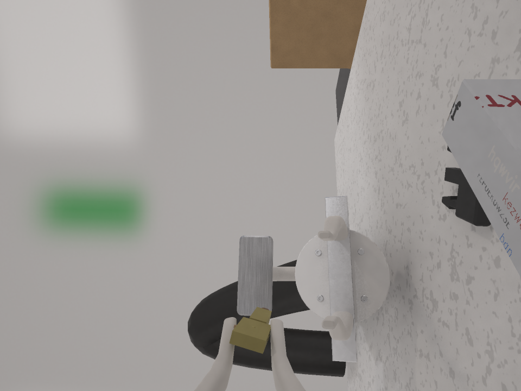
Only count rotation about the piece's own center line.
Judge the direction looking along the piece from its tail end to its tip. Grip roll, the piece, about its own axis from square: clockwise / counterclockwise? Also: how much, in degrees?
12 degrees clockwise

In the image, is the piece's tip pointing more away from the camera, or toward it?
Away

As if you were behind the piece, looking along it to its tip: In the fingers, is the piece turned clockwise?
Yes

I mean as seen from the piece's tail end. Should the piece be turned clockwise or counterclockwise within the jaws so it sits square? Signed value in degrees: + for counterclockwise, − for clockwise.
12

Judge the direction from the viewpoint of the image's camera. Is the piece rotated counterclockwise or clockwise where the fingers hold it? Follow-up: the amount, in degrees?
12 degrees clockwise
